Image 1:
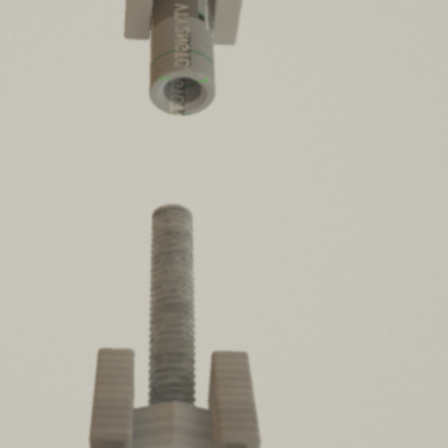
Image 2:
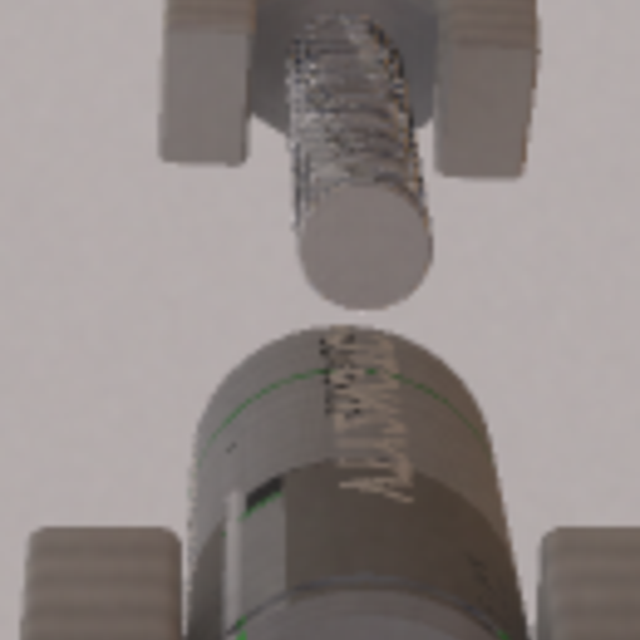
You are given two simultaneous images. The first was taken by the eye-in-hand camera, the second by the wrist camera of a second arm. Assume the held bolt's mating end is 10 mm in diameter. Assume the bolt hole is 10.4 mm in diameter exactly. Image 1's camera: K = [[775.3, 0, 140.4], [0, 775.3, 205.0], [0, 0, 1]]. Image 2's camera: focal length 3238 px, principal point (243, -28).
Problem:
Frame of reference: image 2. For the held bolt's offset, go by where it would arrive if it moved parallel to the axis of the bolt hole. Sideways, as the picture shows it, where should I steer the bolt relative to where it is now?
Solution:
Further left
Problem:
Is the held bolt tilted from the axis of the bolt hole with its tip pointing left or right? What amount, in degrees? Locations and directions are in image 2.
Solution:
0 degrees
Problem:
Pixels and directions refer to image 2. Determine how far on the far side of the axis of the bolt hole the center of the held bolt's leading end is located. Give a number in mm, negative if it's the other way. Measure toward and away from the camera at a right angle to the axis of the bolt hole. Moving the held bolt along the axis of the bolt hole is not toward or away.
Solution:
0
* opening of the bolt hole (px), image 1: (182, 94)
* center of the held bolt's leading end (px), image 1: (172, 214)
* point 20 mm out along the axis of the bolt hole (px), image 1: (182, 153)
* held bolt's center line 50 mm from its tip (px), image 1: (172, 422)
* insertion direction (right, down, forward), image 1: [0.02, -0.82, 0.57]
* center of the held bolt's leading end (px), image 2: (364, 247)
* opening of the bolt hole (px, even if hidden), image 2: (341, 466)
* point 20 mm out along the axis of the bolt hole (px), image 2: (332, 348)
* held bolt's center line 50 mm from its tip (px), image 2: (343, 63)
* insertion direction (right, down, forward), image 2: [0.00, 0.23, -0.97]
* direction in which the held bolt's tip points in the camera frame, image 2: [0.00, 0.23, -0.97]
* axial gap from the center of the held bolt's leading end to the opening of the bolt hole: 39 mm
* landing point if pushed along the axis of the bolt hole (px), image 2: (388, 457)
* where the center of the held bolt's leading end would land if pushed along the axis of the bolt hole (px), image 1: (172, 92)
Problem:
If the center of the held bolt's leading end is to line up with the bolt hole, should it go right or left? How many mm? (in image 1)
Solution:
right, 3 mm
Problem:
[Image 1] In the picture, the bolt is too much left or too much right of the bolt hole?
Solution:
Too much left
